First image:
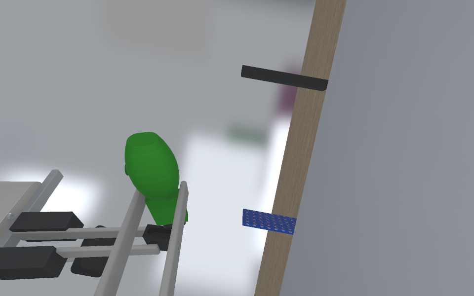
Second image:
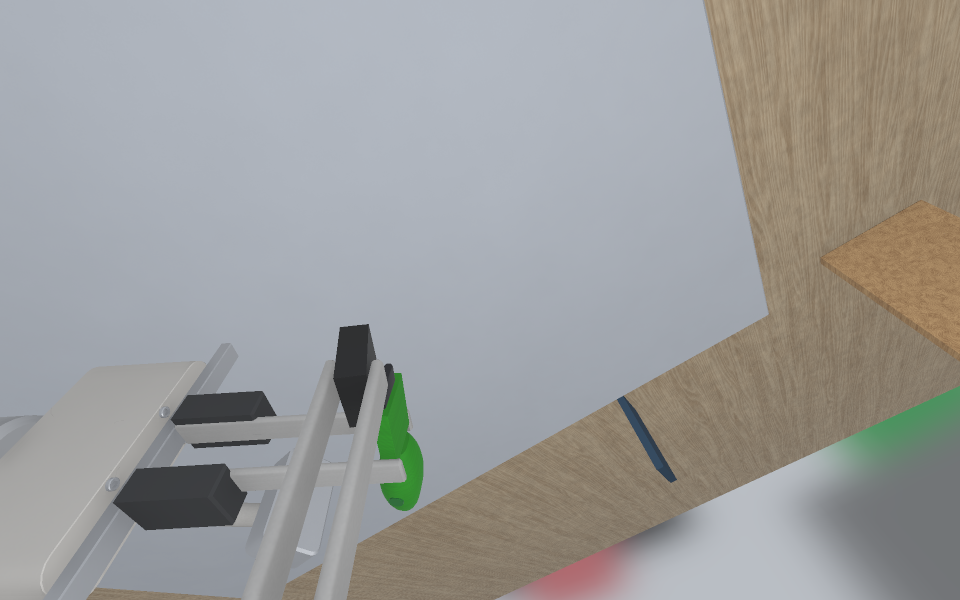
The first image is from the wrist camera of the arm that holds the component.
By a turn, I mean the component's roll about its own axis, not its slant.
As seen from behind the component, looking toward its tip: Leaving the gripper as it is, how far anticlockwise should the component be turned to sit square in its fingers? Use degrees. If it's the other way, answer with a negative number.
-6.4
